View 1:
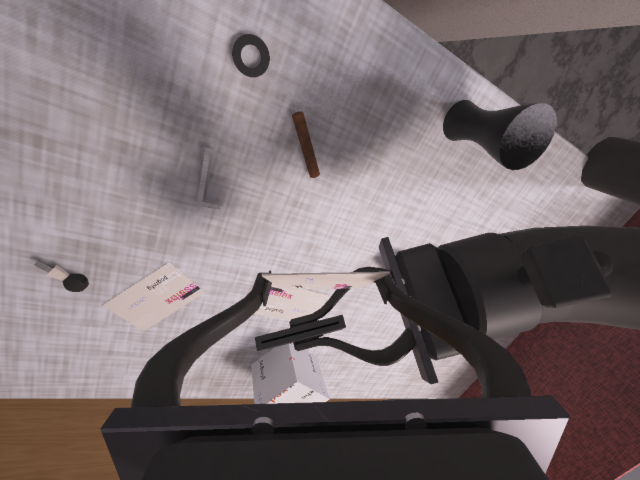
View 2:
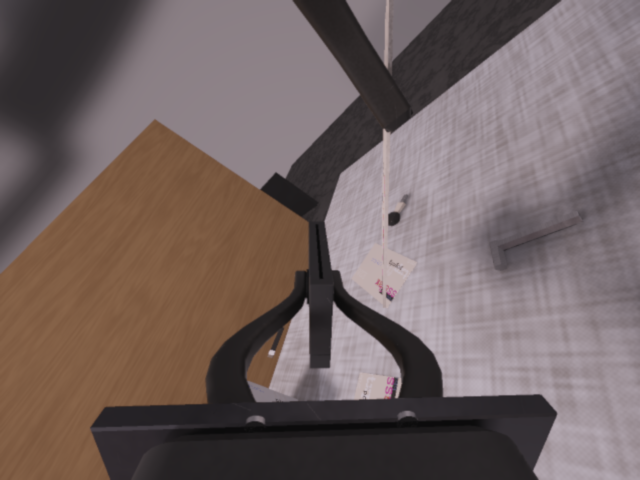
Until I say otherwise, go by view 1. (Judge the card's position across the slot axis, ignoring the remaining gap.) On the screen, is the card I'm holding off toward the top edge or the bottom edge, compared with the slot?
top

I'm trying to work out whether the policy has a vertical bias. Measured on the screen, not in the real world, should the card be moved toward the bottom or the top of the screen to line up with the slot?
Bottom

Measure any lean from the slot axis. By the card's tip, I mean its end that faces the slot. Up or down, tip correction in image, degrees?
Down 5°

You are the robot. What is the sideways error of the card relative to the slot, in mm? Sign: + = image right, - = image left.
+14.0 mm

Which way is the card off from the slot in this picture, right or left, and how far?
Right, 14.0 mm

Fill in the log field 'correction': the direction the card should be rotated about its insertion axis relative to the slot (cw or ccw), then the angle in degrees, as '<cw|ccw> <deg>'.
ccw 13
